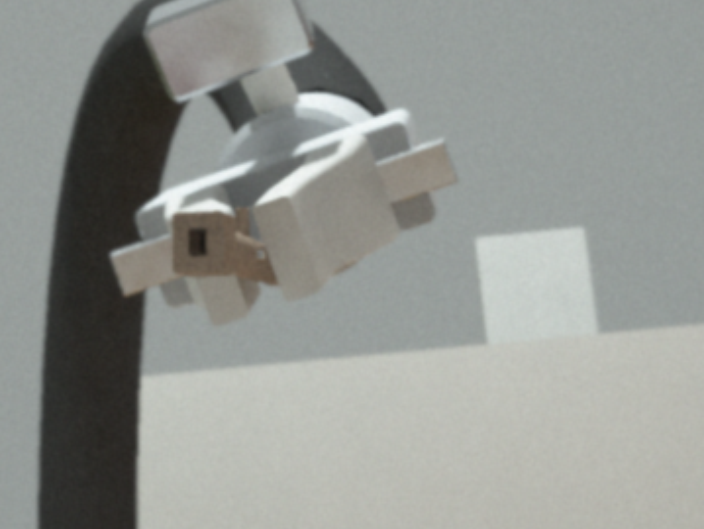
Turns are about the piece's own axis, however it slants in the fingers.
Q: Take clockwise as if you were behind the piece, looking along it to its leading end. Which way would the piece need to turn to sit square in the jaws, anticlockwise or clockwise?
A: clockwise
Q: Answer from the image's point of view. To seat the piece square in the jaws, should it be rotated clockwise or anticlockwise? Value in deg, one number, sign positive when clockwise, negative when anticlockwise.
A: -16
